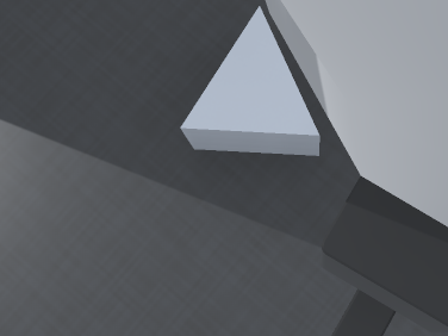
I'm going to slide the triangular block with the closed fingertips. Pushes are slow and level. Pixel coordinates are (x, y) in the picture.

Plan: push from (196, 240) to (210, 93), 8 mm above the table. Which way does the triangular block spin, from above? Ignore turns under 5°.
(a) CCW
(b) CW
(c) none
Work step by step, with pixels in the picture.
In the picture, it goes mostly up.
The center of mass is at (256, 101). Projected to the push's height, it's at (258, 107).
The push's line passes left of the center of mass.
Pushing up, left of the center of mass, turns it clockwise.
Answer: b
